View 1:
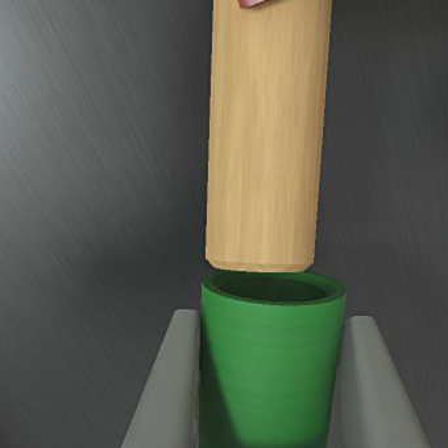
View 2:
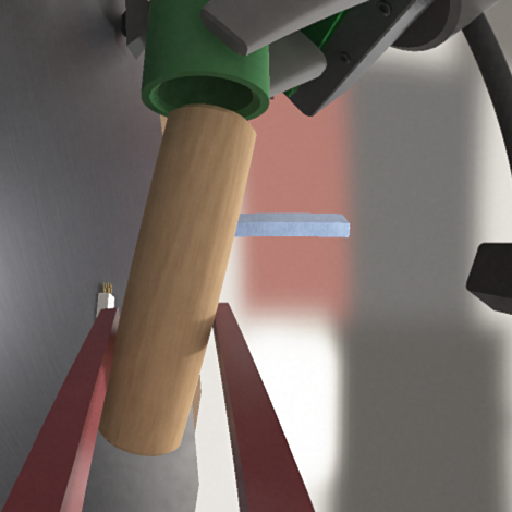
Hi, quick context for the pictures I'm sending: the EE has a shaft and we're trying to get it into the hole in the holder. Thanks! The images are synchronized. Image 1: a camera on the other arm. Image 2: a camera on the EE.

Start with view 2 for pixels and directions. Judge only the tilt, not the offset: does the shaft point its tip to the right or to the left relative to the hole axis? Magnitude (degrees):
Right, 9°

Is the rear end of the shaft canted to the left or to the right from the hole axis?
Left

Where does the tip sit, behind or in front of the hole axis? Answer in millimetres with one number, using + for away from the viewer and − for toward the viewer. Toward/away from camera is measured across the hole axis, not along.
4

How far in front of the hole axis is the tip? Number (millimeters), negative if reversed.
-4
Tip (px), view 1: [258, 268]
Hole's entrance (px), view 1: [273, 283]
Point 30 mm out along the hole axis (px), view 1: [282, 157]
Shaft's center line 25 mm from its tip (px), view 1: [264, 160]
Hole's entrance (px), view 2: [205, 101]
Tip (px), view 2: [213, 121]
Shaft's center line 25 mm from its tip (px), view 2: [194, 200]
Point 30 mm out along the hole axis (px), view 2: [199, 202]
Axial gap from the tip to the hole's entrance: 4 mm
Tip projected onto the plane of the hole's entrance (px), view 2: [213, 107]
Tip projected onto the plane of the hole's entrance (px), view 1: [257, 285]

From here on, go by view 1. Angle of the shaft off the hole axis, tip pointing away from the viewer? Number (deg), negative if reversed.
-9

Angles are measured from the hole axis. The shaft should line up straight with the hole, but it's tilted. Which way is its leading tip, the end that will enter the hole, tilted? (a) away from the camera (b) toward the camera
b

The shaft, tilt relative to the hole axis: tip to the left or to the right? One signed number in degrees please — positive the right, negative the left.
1
